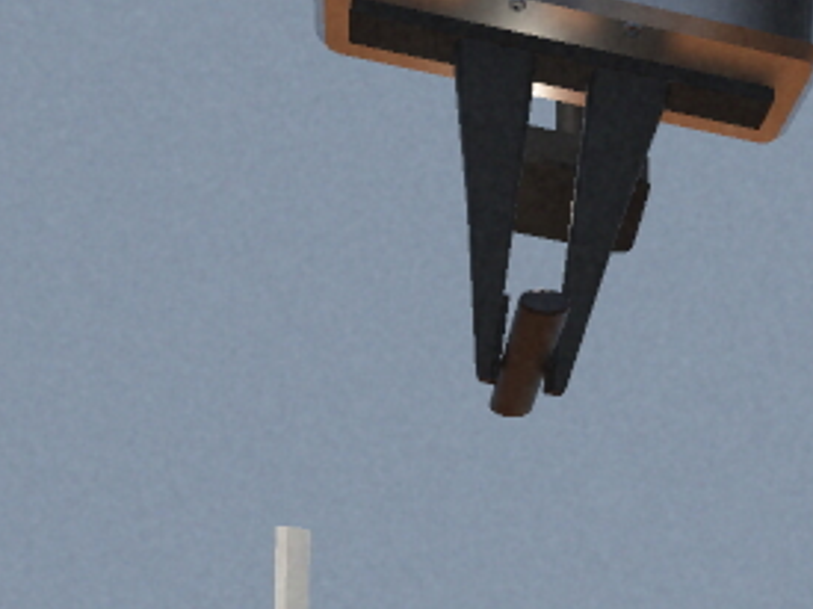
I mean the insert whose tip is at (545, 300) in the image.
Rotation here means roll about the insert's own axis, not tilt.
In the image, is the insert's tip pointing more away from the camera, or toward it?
toward
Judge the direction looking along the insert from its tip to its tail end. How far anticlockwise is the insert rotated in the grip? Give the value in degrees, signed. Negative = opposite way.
7
